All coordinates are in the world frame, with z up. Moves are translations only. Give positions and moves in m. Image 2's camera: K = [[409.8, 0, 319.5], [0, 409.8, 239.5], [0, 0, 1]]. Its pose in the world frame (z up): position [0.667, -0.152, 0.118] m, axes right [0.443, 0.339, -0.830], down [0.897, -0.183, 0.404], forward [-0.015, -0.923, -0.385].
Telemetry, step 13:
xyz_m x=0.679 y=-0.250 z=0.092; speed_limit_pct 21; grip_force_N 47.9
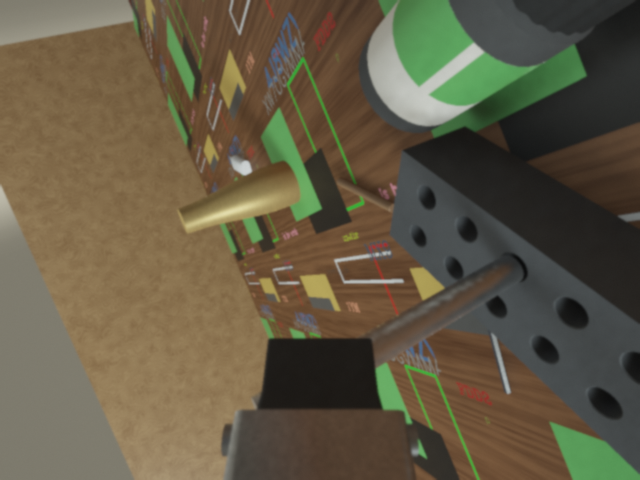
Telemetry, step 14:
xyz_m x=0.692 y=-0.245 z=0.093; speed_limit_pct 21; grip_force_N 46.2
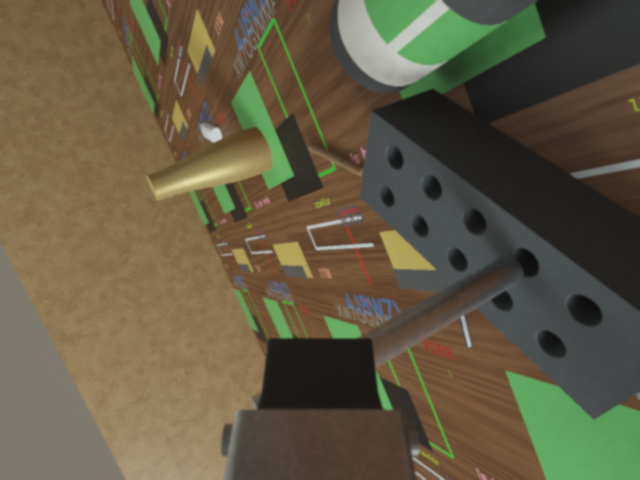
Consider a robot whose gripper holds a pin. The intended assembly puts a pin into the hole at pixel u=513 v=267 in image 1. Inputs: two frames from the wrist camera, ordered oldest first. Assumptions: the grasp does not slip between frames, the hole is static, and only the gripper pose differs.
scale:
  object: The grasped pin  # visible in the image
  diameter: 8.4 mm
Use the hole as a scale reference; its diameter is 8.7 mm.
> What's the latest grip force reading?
46.2 N

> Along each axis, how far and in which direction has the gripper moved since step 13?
x=0.013 y=0.005 z=0.001
